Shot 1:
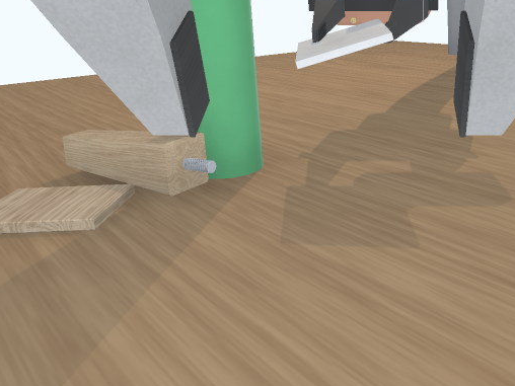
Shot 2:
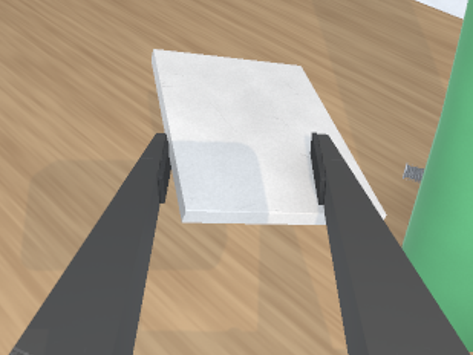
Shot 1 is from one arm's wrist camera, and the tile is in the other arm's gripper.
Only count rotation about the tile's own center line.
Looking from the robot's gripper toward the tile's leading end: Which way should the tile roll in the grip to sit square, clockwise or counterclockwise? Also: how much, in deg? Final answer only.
15° counterclockwise

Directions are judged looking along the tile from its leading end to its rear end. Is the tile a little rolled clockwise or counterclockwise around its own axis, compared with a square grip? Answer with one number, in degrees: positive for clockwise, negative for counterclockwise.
-15

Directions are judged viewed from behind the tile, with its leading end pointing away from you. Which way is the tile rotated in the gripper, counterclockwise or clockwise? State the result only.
clockwise

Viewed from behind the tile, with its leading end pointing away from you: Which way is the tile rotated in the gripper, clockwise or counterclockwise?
clockwise
